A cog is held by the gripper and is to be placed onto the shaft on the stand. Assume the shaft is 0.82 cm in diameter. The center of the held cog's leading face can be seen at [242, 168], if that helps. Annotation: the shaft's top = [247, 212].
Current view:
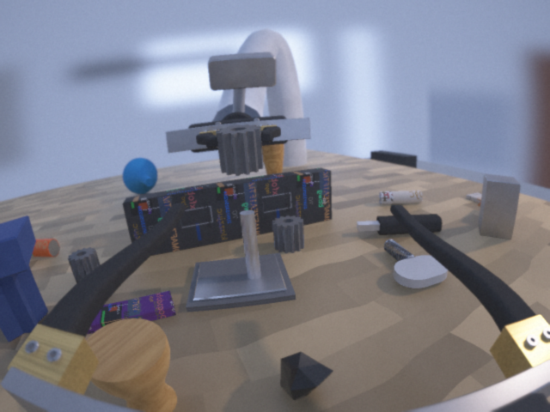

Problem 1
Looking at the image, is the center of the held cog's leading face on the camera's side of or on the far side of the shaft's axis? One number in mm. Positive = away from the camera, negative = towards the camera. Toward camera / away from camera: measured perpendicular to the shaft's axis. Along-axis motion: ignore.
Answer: +1.5
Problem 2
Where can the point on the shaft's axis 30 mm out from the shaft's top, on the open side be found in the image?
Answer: [241, 159]
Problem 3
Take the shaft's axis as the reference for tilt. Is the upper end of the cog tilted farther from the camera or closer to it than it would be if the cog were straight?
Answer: closer
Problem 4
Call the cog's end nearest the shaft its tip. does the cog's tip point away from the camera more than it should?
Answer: yes
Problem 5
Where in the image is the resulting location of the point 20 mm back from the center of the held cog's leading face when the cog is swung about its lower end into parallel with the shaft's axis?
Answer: [238, 131]
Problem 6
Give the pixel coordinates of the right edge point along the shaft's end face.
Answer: [254, 211]
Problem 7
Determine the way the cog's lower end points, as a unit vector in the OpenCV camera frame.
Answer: [0.06, 0.89, 0.46]
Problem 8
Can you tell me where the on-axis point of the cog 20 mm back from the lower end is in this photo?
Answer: [238, 132]
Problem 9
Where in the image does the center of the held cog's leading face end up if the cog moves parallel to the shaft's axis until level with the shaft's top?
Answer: [246, 211]
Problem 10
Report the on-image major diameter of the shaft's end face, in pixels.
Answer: 14 px
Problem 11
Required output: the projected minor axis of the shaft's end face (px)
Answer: 4 px
